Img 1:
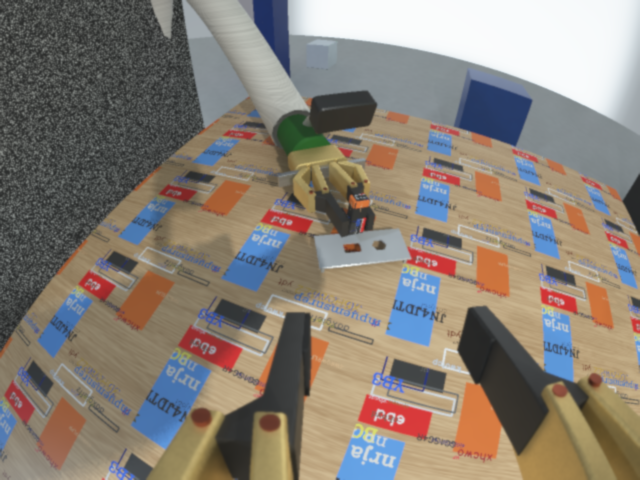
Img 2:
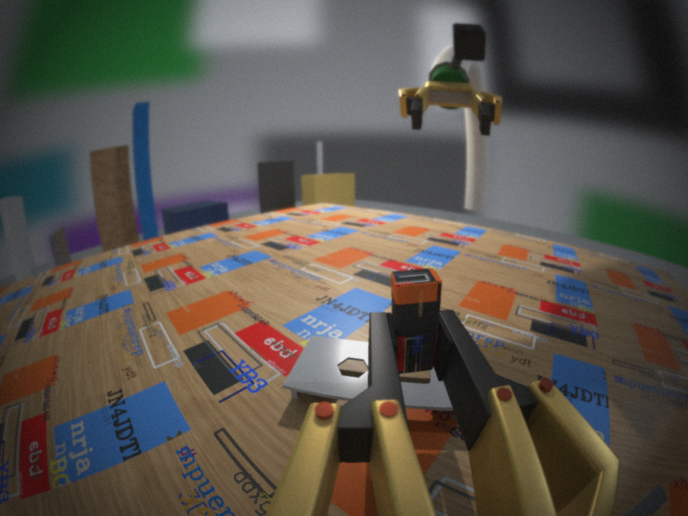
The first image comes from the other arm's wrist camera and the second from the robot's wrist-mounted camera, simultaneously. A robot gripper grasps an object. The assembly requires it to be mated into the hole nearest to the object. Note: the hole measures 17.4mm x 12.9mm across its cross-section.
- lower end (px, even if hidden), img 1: [353, 230]
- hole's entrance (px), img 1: [352, 247]
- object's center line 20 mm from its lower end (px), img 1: [356, 215]
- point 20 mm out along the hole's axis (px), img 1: [354, 233]
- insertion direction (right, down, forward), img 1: [0.00, 0.65, 0.76]
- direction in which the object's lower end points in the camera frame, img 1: [-0.06, 0.70, 0.71]
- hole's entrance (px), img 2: [412, 373]
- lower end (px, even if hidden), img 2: [411, 363]
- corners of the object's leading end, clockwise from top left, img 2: [392, 357], [426, 353], [431, 369], [395, 374]
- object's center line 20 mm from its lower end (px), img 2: [414, 325]
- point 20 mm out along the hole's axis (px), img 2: [418, 340]
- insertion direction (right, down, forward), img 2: [0.01, 0.94, 0.33]
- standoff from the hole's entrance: 14.3 mm
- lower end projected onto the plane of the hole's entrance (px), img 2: [407, 386]
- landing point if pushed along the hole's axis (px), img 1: [352, 240]
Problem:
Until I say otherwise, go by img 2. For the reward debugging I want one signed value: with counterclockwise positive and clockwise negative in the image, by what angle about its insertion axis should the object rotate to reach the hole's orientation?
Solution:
-12°
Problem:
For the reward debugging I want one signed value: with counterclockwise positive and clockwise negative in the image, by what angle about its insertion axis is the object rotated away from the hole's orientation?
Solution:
12°
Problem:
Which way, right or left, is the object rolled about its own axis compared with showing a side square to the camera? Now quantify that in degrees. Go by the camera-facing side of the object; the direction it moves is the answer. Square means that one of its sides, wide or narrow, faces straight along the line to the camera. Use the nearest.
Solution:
13 degrees right
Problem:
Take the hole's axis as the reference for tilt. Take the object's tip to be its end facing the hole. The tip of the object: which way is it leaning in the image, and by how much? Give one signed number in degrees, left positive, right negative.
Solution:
-4°
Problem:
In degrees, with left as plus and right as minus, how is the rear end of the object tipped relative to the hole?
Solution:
+4°
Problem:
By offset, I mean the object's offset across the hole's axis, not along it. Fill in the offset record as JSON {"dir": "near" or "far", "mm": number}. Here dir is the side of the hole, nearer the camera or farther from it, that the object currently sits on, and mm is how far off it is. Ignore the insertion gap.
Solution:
{"dir": "near", "mm": 9.4}
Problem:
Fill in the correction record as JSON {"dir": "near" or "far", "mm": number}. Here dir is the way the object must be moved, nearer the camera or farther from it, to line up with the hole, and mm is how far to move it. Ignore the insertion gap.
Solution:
{"dir": "far", "mm": 9.4}
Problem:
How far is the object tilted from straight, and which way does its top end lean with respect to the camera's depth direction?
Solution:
4 degrees, top end toward the camera
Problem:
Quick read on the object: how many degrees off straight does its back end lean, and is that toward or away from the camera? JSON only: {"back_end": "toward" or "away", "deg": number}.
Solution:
{"back_end": "toward", "deg": 4}
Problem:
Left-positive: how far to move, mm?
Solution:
-1.0 mm
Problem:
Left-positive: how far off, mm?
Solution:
1.0 mm
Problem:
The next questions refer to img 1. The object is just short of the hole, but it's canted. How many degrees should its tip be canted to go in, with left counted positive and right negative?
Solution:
-3°
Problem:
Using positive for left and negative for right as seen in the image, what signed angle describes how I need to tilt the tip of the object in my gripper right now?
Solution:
-3°
